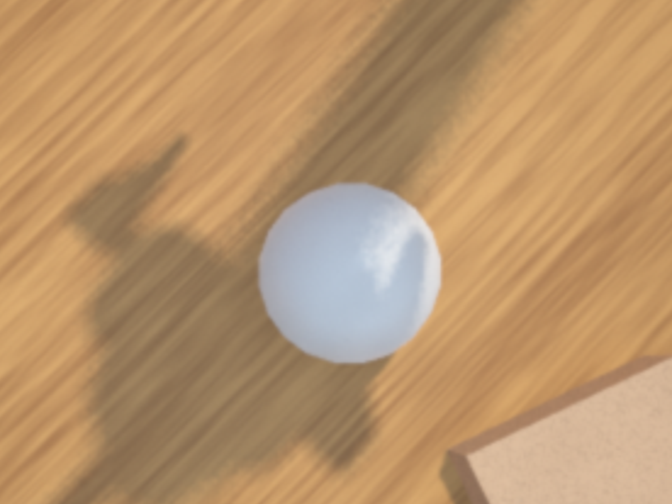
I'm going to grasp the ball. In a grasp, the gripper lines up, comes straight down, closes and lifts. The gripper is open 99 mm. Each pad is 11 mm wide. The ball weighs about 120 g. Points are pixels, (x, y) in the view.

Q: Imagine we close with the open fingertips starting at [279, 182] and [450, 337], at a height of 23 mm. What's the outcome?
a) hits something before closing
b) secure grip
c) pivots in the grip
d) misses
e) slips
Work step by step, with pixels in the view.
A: Way in: clear.
The fingers overlap it by 49 mm from their tips.
Width at the pads: 70 mm
Once gripped, the pads press on it about 10° from head-on.
Weight: about 120 g
Center of mass: [347, 274], 13 mm horizontally from the middle of where it's gripped
The pads can hold that.
Answer: b
